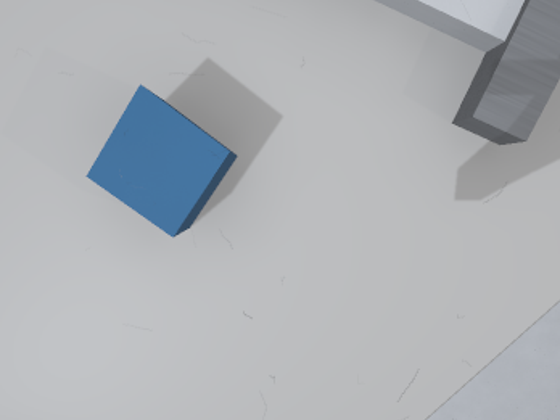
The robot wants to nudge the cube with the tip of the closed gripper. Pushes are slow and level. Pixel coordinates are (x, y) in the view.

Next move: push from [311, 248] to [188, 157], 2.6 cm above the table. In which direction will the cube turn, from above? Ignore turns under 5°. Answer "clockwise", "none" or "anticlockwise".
anticlockwise
